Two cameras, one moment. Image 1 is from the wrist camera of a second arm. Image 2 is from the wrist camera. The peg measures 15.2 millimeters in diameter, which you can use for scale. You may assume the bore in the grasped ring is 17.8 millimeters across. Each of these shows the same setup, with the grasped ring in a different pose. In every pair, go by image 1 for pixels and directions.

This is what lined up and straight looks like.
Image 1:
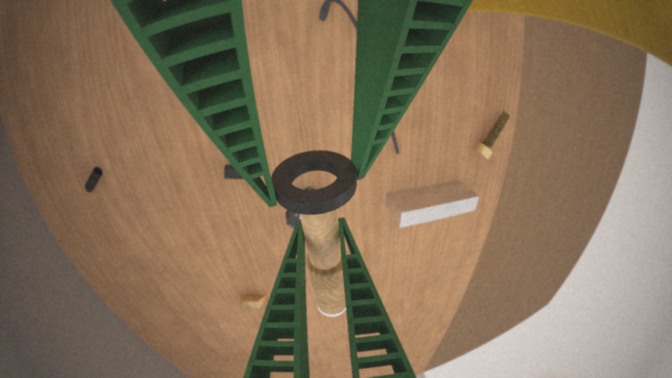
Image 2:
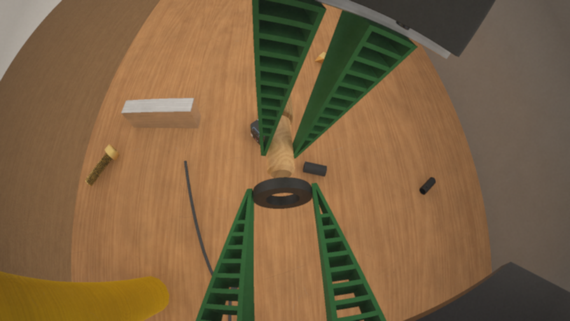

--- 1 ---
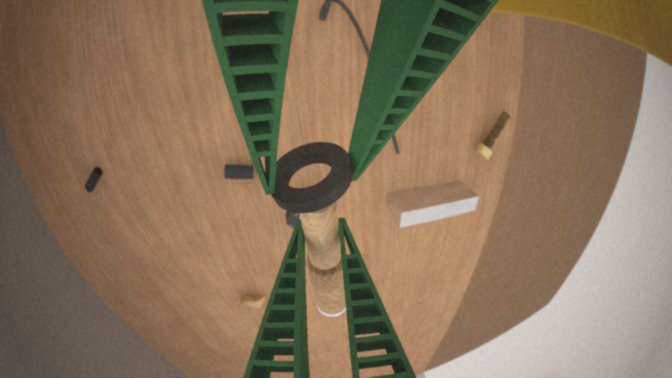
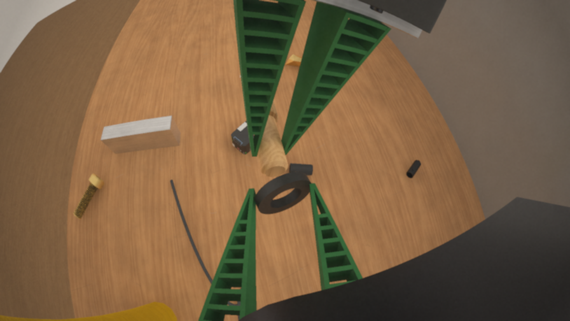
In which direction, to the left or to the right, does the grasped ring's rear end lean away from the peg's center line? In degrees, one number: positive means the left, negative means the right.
11

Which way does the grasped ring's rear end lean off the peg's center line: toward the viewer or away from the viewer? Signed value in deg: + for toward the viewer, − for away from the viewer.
4

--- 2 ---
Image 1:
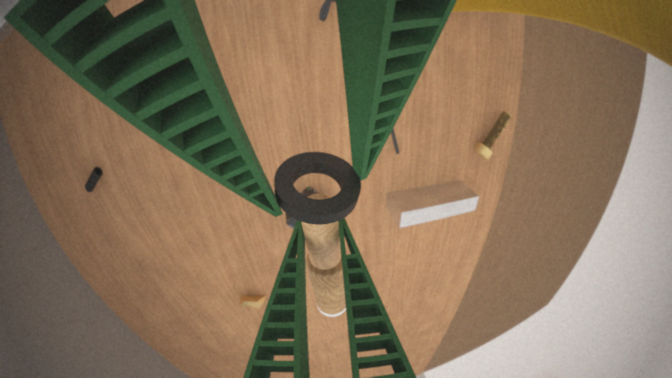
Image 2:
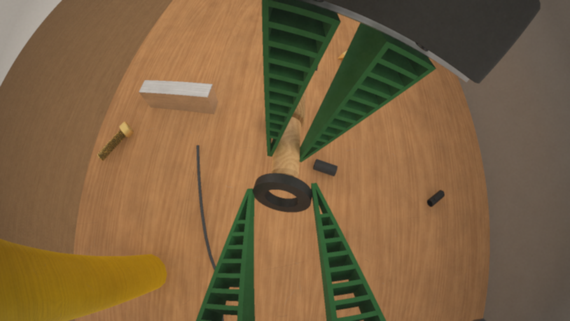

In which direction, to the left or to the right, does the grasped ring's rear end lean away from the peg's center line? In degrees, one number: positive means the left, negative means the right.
-9

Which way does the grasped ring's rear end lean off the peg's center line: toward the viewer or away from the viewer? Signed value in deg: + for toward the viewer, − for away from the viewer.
8

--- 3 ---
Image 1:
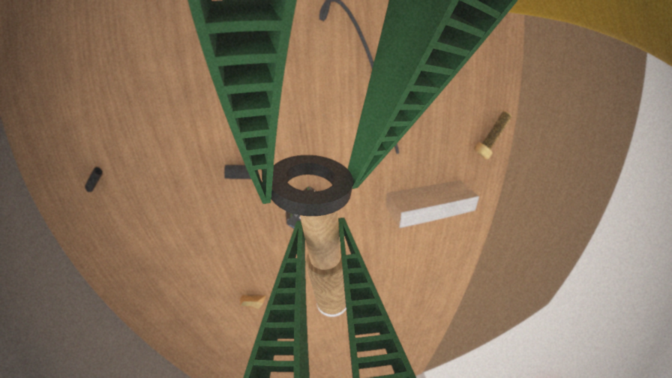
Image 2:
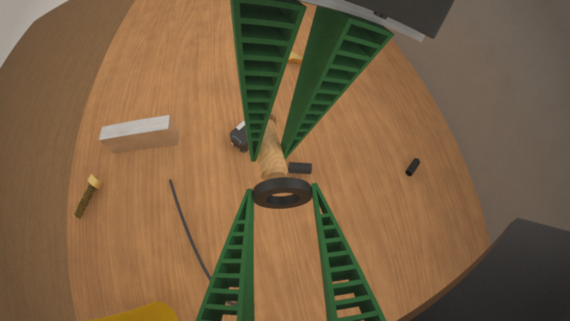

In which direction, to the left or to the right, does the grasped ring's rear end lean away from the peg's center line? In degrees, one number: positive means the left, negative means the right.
-10

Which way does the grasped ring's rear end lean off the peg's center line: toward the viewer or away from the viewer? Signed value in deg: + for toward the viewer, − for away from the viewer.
-2
